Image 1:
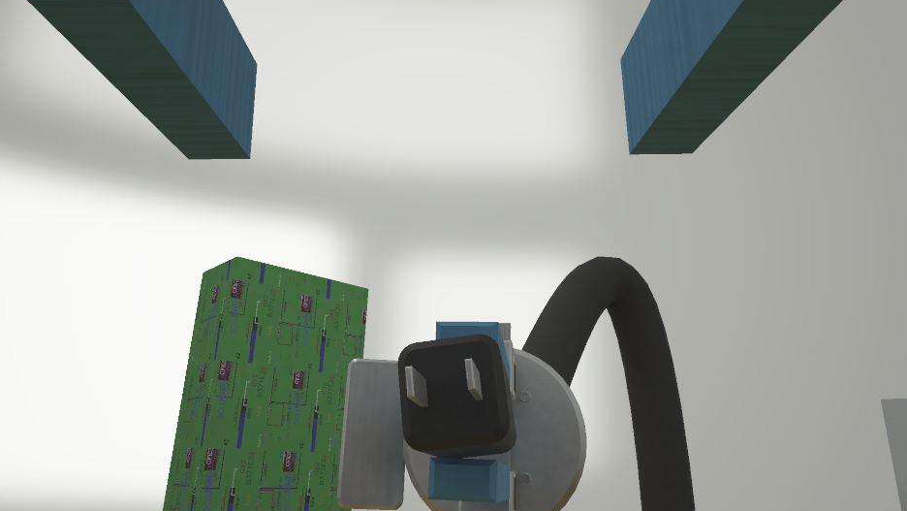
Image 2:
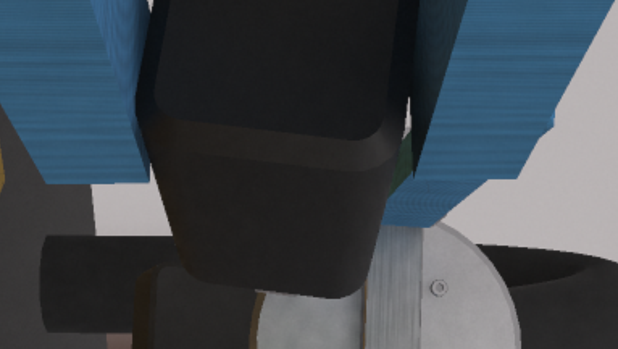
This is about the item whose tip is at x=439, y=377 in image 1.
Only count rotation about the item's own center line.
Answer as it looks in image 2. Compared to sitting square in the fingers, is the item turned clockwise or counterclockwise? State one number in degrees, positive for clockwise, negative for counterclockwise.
8
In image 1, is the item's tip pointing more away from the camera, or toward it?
toward
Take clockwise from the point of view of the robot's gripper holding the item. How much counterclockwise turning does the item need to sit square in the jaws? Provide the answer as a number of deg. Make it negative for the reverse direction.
8
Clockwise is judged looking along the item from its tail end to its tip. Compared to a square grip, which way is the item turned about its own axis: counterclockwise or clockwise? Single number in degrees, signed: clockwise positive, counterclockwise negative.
8
